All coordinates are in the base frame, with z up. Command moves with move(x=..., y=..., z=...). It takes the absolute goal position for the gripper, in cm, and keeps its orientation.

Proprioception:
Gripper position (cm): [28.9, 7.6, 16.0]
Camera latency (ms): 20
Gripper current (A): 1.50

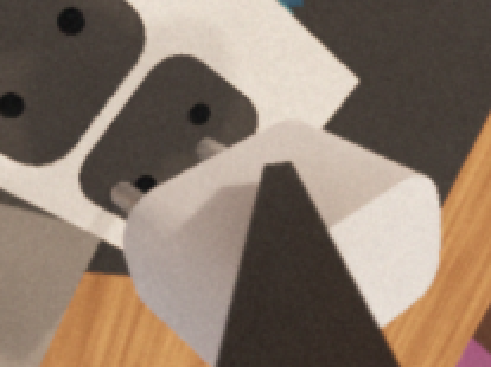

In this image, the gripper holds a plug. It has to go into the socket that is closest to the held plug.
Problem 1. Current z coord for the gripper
16.0 cm
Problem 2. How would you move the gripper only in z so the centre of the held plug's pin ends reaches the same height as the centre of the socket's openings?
move(x=28.9, y=7.6, z=14.5)
